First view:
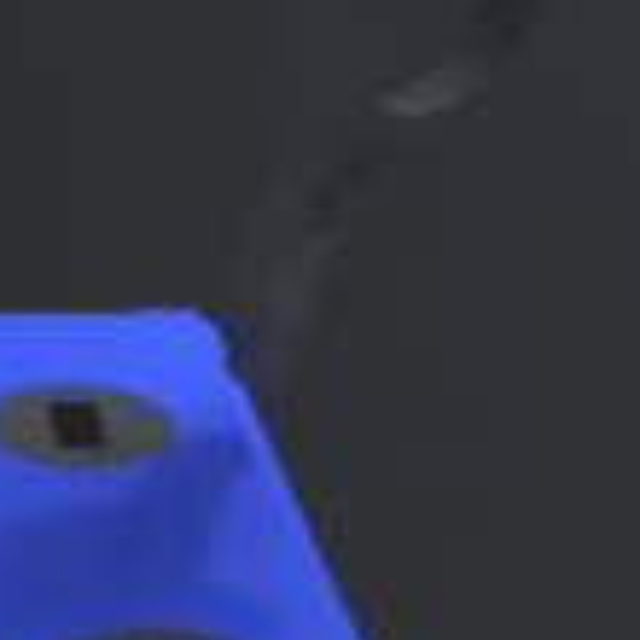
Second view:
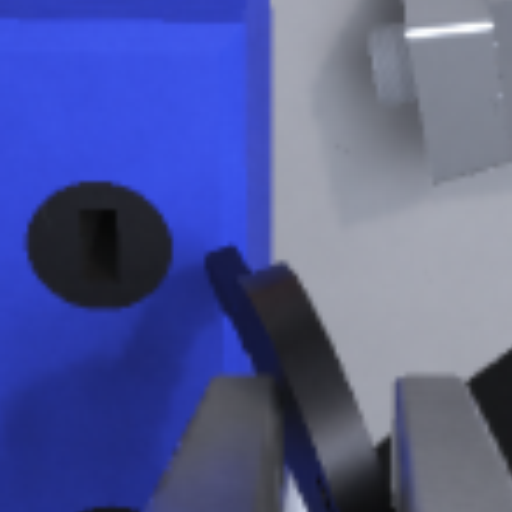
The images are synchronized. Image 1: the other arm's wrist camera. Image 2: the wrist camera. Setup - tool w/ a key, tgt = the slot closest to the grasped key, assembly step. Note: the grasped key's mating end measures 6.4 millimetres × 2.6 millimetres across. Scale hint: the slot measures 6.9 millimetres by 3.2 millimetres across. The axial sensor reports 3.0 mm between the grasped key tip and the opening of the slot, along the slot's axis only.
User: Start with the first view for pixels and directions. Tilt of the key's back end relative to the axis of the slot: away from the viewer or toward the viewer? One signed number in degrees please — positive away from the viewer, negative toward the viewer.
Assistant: 6.8
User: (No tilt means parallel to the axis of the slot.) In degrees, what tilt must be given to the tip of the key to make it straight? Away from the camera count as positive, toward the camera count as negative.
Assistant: +6.8°
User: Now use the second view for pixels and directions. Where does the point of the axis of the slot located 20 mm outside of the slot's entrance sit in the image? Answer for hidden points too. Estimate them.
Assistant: (69, 364)
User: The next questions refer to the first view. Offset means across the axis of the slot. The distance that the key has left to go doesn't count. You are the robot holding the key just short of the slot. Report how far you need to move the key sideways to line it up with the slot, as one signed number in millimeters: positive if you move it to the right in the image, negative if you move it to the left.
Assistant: -10.4 mm
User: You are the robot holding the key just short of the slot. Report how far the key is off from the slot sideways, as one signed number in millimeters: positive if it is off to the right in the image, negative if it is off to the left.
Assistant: +10.4 mm
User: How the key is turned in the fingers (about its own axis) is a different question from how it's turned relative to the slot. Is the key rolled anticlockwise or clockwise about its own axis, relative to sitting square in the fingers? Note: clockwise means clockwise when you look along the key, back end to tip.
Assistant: Anticlockwise
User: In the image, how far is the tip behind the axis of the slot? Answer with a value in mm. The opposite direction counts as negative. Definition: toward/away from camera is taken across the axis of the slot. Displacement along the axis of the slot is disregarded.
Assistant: 1.6
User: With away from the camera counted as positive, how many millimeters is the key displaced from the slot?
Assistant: 1.6 mm
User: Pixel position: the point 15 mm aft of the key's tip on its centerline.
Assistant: (329, 151)
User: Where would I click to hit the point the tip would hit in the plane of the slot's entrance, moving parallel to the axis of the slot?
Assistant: (244, 423)
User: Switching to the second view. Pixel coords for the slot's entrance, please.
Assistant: (99, 246)
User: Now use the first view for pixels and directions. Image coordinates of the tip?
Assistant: (247, 379)
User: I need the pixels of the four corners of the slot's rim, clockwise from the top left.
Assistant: (45, 402), (94, 401), (111, 447), (59, 448)
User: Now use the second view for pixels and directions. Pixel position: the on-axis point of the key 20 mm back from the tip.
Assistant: (280, 370)
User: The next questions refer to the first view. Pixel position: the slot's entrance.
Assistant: (77, 424)
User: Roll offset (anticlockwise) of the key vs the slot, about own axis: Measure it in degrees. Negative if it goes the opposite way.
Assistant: 15.0
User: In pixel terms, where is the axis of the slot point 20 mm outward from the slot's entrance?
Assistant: (87, 109)
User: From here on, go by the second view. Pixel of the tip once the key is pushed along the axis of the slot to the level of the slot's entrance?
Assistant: (223, 251)
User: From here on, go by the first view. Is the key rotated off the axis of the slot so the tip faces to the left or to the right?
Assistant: Left
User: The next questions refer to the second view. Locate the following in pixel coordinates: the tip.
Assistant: (221, 267)
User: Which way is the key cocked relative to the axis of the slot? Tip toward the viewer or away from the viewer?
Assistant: Away
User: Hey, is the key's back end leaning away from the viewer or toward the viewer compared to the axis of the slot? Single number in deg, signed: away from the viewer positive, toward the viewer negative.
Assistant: -7.0
